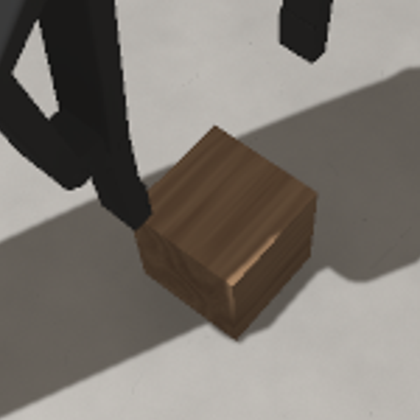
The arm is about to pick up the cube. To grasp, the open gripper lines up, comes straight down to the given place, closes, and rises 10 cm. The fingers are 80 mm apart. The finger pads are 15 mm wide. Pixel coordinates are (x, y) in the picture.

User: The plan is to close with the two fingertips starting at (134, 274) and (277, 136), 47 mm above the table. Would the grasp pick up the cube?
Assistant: Yes.
